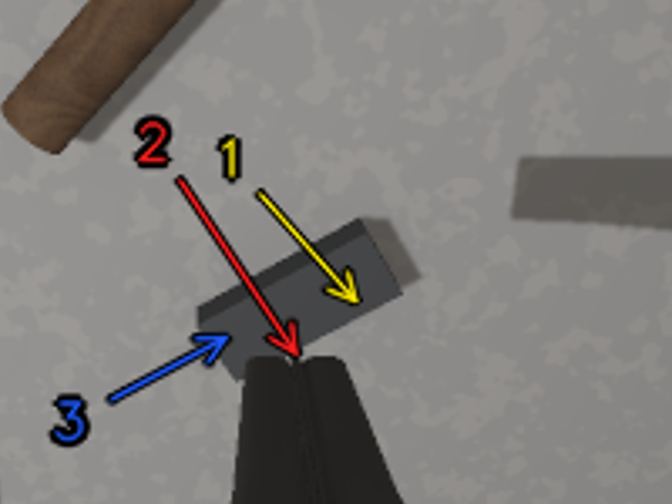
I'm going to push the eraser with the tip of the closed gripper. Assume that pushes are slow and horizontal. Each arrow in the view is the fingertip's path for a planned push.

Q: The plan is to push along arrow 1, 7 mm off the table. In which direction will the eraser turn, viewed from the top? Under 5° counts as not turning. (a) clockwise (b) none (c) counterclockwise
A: a
